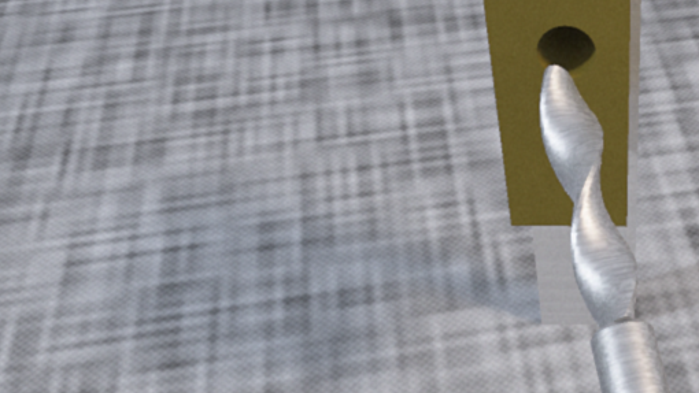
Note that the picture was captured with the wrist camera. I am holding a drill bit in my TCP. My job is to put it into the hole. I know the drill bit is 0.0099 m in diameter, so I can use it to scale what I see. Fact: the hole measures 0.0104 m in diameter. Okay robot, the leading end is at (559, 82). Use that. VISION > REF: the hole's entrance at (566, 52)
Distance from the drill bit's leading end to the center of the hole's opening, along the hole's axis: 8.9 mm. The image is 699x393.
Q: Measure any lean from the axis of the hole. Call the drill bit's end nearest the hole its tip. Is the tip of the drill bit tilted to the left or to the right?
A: The tip is tilted to the left.

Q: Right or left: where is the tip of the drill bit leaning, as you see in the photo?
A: left

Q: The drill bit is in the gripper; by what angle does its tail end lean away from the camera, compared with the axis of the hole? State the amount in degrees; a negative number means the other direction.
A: 15

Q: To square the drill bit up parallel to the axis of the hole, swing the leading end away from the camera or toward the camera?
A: away

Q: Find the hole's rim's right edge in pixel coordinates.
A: (596, 56)

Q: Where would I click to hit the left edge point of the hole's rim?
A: (536, 49)

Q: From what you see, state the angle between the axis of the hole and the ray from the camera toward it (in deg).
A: 34°

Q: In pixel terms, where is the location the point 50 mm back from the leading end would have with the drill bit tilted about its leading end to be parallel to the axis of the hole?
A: (539, 306)

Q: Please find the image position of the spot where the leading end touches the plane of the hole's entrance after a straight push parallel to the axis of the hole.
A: (562, 51)

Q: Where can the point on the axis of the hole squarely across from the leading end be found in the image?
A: (563, 83)
